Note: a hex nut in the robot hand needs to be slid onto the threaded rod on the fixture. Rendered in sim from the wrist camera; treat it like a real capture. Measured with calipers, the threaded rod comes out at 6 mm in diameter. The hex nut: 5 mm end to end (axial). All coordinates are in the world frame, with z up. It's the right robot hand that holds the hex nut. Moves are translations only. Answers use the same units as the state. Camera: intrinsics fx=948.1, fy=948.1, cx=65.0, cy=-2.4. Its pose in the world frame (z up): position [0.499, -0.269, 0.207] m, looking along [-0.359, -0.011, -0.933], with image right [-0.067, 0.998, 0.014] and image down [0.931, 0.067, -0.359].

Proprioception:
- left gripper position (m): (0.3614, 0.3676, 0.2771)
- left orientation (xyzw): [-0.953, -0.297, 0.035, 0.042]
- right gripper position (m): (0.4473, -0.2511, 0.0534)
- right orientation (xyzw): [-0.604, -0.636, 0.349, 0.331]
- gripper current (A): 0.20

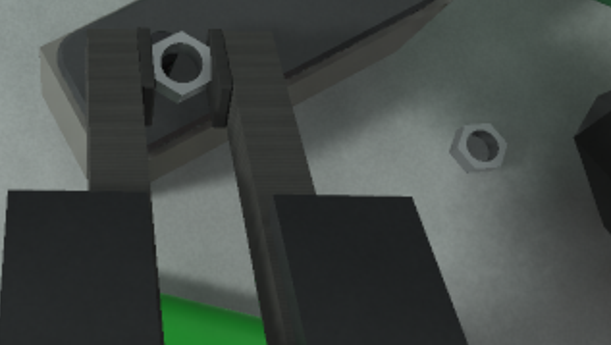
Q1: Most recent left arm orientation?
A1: [-0.953, -0.297, 0.035, 0.042]
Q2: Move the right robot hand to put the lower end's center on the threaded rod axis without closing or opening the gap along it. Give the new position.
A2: (0.4424, -0.2535, 0.0534)
